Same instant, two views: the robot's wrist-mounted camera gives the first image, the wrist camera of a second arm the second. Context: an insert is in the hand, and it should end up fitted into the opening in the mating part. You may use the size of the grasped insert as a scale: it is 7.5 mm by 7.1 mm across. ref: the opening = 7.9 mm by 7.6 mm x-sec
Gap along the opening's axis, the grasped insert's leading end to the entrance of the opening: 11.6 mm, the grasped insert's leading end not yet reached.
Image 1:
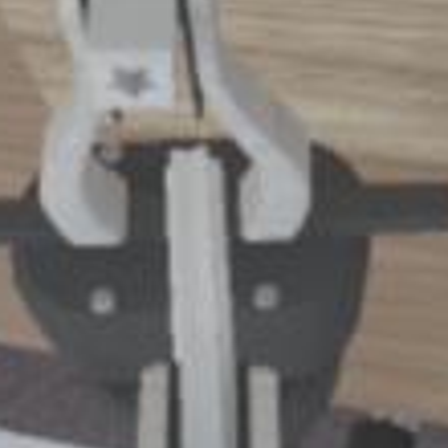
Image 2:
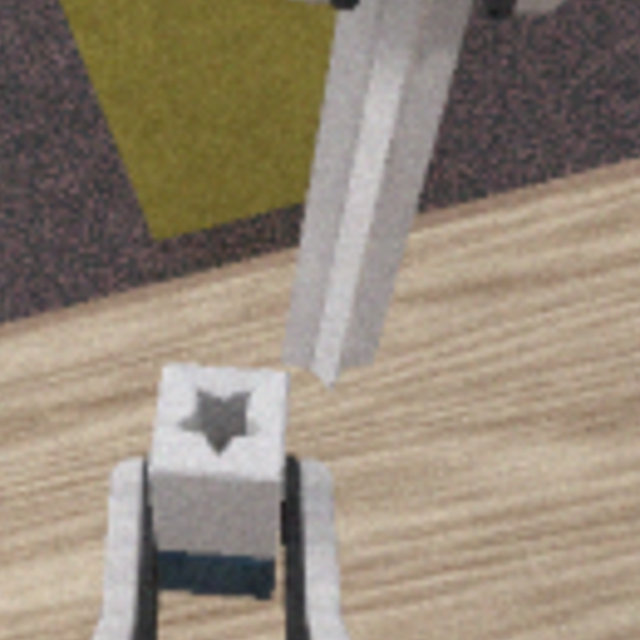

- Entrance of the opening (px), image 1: (133, 83)
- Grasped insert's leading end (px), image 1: (192, 160)
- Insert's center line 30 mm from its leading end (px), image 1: (203, 365)
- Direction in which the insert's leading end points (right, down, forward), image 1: [-0.05, -0.94, 0.35]
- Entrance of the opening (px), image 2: (221, 417)
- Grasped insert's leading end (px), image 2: (324, 352)
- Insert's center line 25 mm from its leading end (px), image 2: (382, 84)
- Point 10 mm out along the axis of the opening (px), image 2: (221, 343)
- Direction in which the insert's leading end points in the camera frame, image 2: [-0.06, 0.56, 0.83]
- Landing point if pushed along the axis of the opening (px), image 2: (314, 438)
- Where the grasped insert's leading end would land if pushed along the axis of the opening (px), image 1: (193, 90)
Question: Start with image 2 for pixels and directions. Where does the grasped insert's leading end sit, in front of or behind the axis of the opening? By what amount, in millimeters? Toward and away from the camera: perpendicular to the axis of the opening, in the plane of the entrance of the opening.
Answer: In front, 1.7 mm
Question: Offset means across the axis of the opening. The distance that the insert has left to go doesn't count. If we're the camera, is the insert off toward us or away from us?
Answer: toward us
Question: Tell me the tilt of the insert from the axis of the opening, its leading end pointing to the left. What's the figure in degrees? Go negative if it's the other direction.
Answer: 3.6
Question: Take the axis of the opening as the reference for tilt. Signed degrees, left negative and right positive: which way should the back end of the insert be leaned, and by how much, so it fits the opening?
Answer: -3.6°
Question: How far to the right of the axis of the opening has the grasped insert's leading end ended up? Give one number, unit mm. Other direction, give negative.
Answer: 8.4
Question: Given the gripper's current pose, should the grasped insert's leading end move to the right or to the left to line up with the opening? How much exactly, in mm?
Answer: Left, 8.4 mm
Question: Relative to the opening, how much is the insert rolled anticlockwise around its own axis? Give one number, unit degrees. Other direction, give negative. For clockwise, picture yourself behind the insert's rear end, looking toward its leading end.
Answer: 8.8
